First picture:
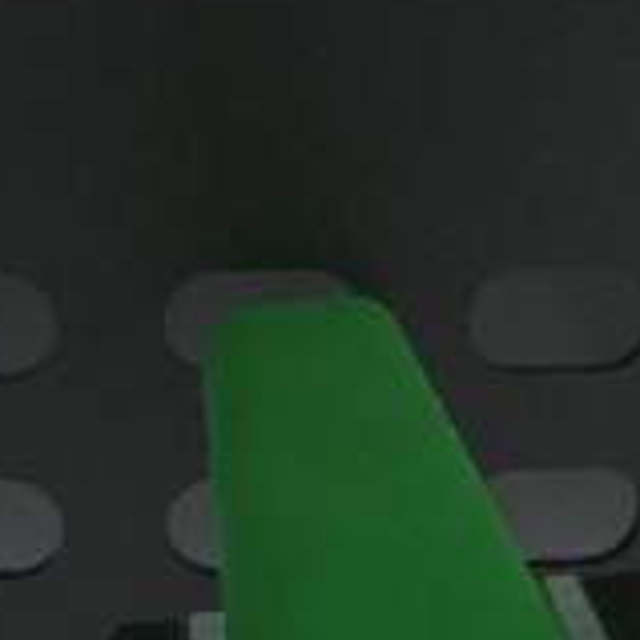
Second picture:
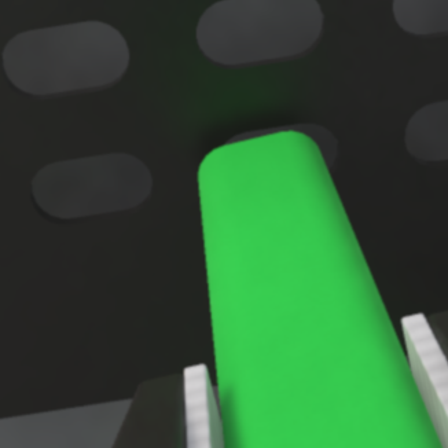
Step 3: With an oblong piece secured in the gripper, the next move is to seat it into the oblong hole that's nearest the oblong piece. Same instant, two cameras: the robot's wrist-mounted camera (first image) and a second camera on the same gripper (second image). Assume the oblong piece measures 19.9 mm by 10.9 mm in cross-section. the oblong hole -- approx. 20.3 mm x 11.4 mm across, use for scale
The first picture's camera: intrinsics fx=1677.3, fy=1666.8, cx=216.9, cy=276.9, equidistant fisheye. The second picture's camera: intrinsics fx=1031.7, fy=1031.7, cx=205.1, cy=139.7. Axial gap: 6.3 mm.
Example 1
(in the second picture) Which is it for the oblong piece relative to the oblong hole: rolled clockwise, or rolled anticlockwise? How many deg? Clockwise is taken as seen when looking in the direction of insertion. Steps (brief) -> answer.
Across its tip, its midline runs from x=200, y=184 to x=320, y=156
Matched to the oblong hole, that would run from x=199, y=179 to x=321, y=160
So it's rolled about 5° anticlockwise
So: anticlockwise, 5°
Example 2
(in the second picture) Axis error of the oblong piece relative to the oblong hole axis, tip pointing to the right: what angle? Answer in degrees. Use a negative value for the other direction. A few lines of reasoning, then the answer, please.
Tip at x=260, y=170
50 mm back along its center line: x=300, y=334
If it were straight, that would be at x=300, y=334
The difference has a component of 0.0 px to the left
At about 8.86 px/mm, that's 0.0 / 8.86 = 0.0 mm
Its back end leans asin(0.0 / 50) = 0° that way
So: 0
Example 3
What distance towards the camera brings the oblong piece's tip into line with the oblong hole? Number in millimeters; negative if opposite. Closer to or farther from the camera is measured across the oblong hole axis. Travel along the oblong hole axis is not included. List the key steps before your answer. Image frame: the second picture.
The second picture: tip at x=260, y=170, oblong hole at x=278, y=160
The first picture: tip at x=302, y=353, oblong hole at x=263, y=325
Let g be the gap along the axis, d the offset away from the second picture's camera, and s the offset to the right in the second picture
s ≈ -3.3 mm
In the second picture it looks 0.7 mm out along the axis: 0.38 g + 0.93 d + 0.02 s = 0.7
In the first picture it looks 3.6 mm out along the axis: 0.26 g - 0.96 d - 0.1 s = 3.6
Solving: g = 6.2 mm, d = -1.7 mm
So: -1.7
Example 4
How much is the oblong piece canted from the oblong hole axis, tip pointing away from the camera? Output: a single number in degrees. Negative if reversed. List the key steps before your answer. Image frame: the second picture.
If it were straight, the oblong piece would be seen about 22° from end-on
It's seen about 22° from end-on
Its back end leans 22 - 22 = 0°
So: 0
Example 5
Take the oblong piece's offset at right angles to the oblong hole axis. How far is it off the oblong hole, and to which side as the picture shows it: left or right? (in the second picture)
3.3 mm to the left
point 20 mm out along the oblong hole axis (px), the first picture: x=276, y=381
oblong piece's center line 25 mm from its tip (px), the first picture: x=326, y=433
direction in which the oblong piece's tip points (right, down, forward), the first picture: [-0.03, -0.23, 0.97]
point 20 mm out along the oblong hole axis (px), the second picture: x=293, y=209
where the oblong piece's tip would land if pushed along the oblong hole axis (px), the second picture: x=256, y=156
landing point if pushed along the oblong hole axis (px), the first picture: x=297, y=336
